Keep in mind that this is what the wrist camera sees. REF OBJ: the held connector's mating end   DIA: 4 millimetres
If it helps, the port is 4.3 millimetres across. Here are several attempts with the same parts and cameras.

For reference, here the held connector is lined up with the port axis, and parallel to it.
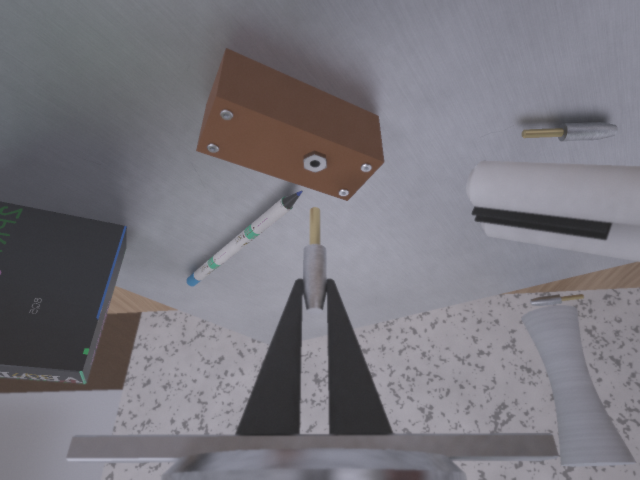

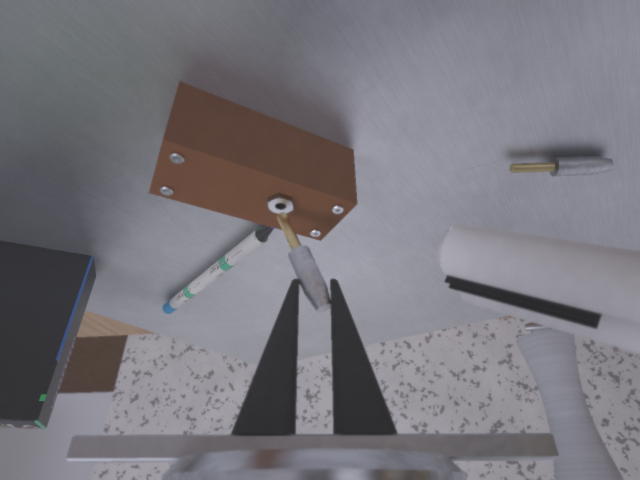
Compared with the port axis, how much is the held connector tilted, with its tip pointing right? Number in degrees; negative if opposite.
-22
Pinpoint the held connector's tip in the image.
(281, 214)

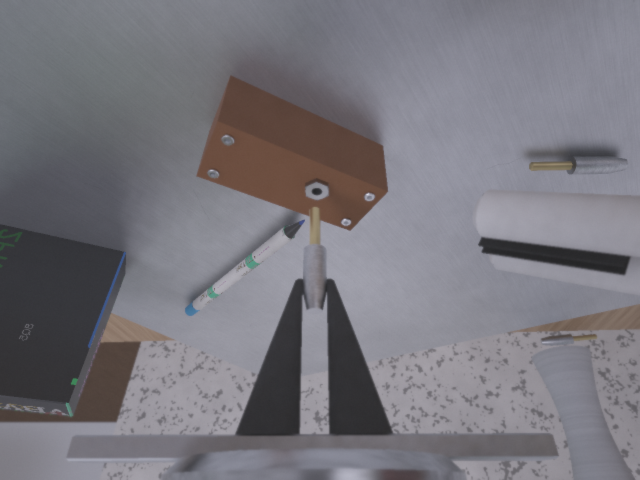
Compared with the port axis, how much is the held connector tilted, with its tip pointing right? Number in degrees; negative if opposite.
-2
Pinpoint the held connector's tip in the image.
(314, 209)

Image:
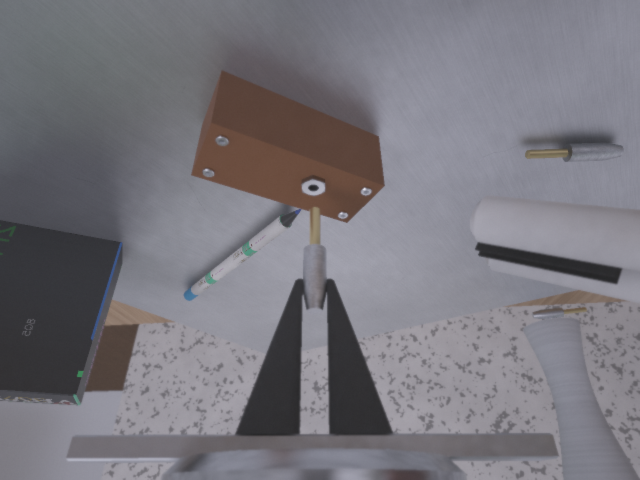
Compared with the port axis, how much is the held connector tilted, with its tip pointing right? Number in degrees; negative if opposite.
0
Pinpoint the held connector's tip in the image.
(314, 209)
